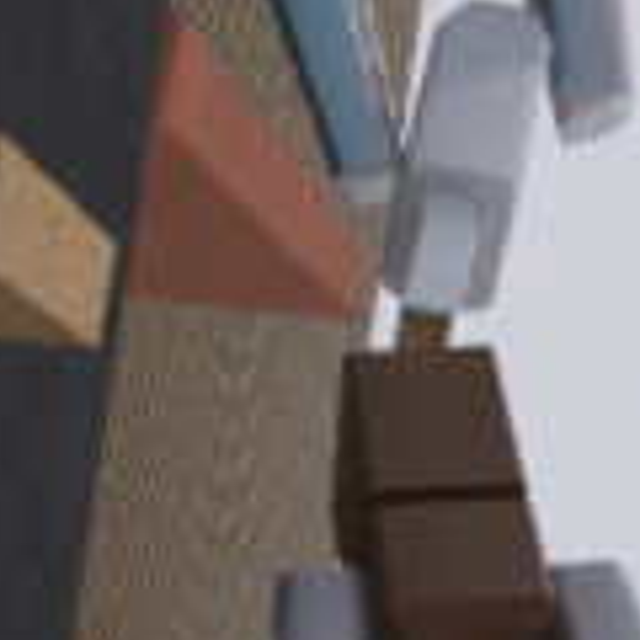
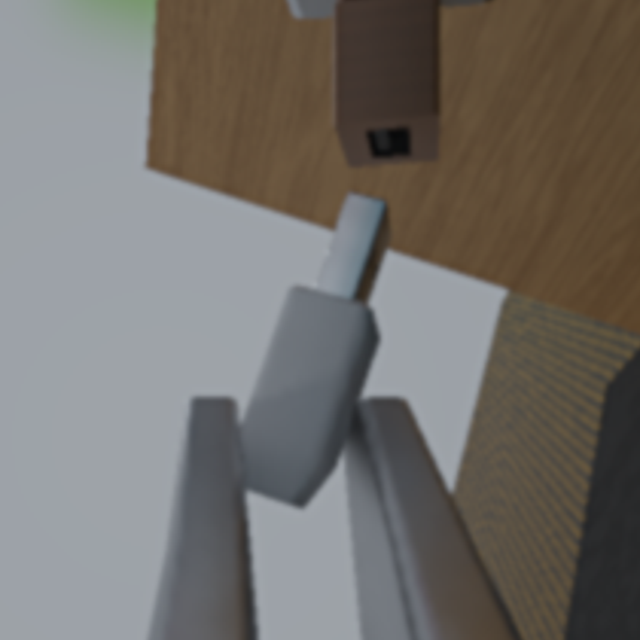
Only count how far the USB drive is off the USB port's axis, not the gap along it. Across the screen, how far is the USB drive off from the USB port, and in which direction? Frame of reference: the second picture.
2.0 mm to the left
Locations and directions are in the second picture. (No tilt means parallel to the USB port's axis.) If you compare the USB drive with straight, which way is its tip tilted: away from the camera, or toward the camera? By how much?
Away from the camera, 7.1 degrees
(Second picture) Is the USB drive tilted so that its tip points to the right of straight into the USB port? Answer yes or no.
yes
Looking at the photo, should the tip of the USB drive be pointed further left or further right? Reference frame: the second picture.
It should be pointed further left.
